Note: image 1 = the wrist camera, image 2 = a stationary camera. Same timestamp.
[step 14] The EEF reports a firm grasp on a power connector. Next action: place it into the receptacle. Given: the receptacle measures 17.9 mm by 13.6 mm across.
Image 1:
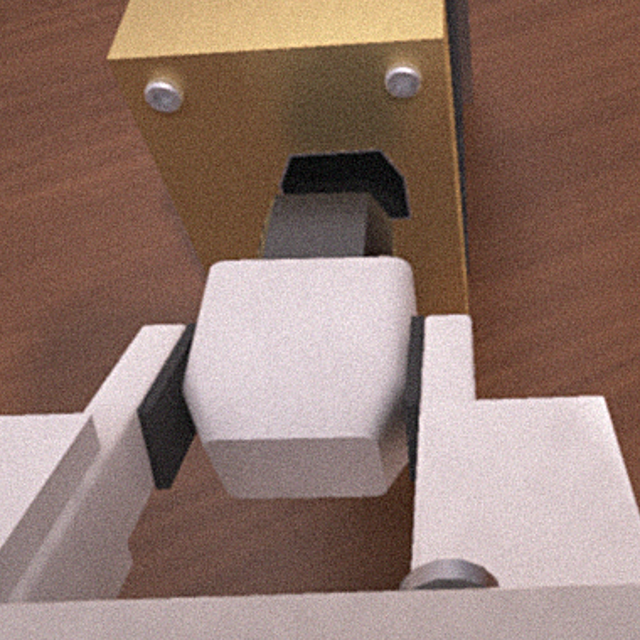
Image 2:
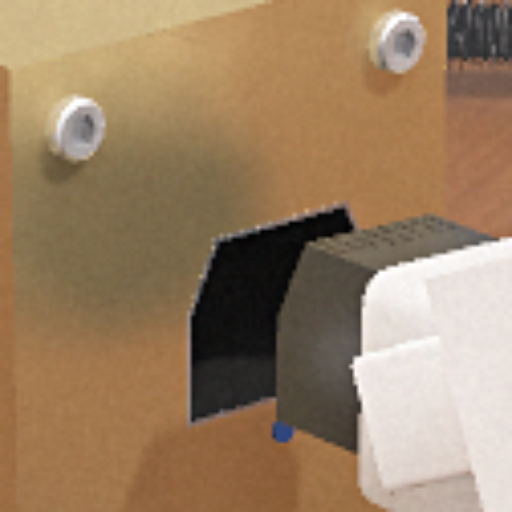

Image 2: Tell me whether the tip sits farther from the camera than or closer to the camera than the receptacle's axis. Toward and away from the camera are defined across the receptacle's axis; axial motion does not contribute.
Closer

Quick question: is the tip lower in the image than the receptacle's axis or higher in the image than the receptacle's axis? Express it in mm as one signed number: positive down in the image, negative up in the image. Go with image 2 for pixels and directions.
-2.2

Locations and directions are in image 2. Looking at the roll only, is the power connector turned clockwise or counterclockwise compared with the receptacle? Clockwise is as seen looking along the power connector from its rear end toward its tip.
Clockwise

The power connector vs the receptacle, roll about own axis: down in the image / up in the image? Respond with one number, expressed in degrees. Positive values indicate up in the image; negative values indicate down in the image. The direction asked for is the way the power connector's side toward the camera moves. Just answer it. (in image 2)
2

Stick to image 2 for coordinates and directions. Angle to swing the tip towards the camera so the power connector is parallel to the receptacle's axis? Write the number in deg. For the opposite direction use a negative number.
1

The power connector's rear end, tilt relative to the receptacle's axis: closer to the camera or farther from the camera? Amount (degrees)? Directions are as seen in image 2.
Closer, 1°

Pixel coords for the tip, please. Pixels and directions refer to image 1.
x=329, y=227

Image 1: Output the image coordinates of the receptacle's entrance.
x=343, y=188

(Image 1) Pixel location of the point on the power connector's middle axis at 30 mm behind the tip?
x=305, y=418

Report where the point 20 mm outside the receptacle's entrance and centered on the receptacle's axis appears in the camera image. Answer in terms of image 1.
x=333, y=295

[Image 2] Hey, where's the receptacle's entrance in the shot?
x=281, y=309

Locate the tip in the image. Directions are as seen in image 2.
x=365, y=312

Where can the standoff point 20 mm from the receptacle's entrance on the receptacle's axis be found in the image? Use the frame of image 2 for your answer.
x=455, y=383

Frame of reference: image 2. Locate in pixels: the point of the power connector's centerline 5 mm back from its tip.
x=408, y=329

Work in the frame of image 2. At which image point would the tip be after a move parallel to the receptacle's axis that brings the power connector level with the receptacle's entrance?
x=273, y=274

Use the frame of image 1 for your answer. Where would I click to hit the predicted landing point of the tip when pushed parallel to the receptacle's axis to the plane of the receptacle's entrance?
x=334, y=173
